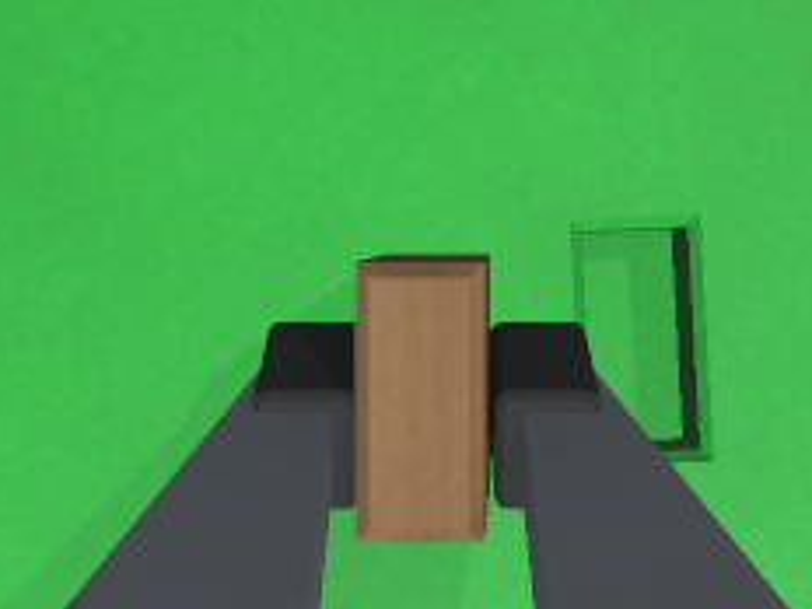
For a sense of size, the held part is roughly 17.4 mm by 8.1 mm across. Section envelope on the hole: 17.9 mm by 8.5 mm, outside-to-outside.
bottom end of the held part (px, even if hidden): (437, 368)
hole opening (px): (641, 340)
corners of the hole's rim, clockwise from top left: (581, 230), (689, 225), (701, 450), (594, 455)
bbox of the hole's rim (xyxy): [581, 225, 701, 455]
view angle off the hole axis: 6 deg
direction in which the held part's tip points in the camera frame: [0.04, -0.02, 1.00]

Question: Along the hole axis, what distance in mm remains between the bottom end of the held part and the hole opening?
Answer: Unclear when looking along the axis: about 2 to 20 mm. A side view would help.
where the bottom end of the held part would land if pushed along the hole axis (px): (437, 365)

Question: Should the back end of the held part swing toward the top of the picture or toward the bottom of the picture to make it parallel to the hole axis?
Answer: up

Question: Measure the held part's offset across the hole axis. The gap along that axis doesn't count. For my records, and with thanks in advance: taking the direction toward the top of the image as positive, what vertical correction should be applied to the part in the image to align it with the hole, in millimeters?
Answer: +2.0 mm

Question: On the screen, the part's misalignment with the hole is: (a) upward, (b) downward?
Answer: (b) downward

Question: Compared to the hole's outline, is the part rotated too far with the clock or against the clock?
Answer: with
